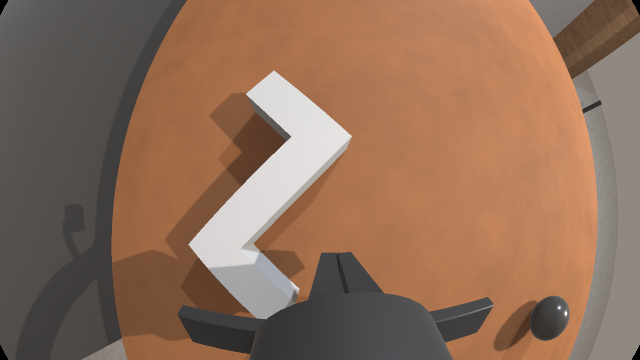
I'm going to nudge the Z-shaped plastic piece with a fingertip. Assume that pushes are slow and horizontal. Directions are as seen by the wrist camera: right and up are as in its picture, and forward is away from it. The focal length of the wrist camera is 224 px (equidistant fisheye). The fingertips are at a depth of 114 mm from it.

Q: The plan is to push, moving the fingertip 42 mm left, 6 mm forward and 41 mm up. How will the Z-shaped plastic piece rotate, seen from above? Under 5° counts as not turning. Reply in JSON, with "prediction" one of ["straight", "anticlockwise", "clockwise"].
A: {"prediction": "straight"}
